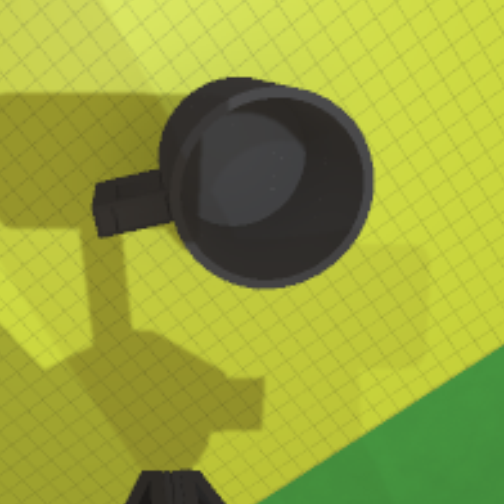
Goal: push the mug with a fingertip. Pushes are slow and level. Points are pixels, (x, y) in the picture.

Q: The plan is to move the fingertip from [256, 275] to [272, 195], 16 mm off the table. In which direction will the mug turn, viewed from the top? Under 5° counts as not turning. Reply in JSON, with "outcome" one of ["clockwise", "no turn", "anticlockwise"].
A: {"outcome": "anticlockwise"}
